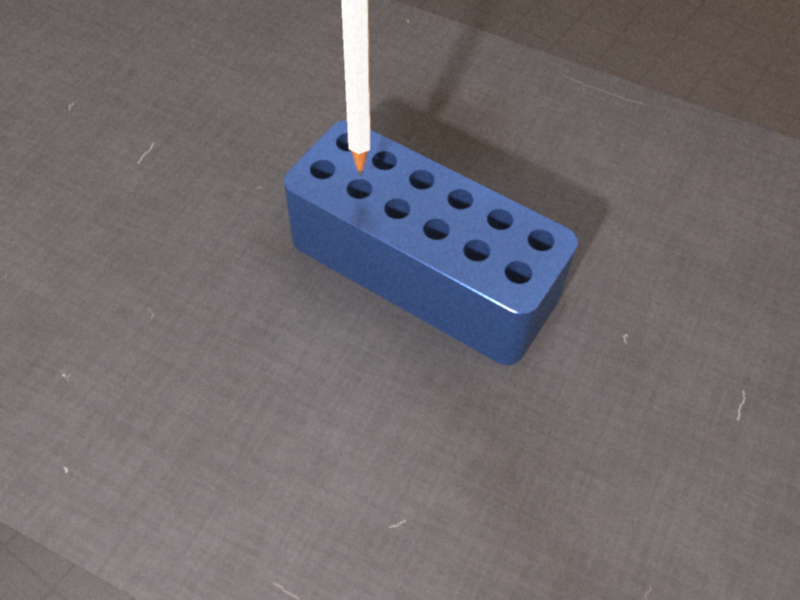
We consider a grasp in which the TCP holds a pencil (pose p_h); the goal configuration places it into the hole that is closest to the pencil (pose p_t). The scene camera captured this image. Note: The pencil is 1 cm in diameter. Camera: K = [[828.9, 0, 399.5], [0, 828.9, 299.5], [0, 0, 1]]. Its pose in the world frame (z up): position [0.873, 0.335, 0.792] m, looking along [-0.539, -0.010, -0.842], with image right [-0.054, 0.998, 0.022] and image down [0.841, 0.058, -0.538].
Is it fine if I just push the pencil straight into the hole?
Not yet. Move the pencil 1 mm left. Then guide it straight in.

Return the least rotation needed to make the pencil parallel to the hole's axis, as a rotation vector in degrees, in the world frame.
[0, 0, 0]

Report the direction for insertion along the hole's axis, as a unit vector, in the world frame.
[0.00, 0.00, -1.00]
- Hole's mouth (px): [359, 188]
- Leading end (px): [360, 176]
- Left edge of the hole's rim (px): [346, 189]
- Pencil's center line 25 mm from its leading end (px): [359, 136]
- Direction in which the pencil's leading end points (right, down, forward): [-0.02, 0.54, 0.84]
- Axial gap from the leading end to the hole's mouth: 9 mm
